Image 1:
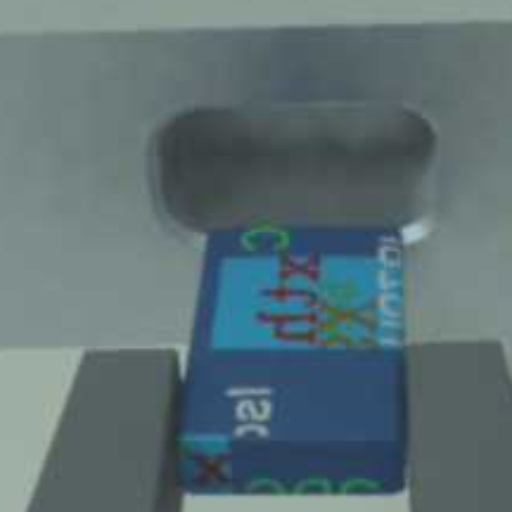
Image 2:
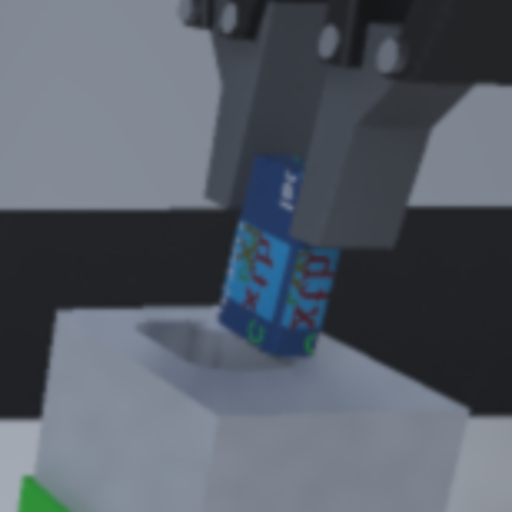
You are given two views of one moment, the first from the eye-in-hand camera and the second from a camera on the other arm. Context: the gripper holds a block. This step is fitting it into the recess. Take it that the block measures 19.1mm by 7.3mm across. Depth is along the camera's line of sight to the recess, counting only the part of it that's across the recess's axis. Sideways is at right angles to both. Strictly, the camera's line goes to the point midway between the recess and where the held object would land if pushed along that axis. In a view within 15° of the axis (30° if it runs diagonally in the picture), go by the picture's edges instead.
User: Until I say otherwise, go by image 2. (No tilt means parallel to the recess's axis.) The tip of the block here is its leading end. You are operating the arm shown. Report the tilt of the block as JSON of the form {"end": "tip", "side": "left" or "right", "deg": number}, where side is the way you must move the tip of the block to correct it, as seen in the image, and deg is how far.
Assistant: {"end": "tip", "side": "right", "deg": 3}

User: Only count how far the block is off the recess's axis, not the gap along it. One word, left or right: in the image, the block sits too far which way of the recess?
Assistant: right

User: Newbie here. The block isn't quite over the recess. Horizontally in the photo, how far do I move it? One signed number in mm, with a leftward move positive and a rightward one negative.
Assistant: +7.3 mm

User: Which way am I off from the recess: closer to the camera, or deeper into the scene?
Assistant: Deeper into the scene.

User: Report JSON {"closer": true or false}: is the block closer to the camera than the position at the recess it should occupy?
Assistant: {"closer": false}
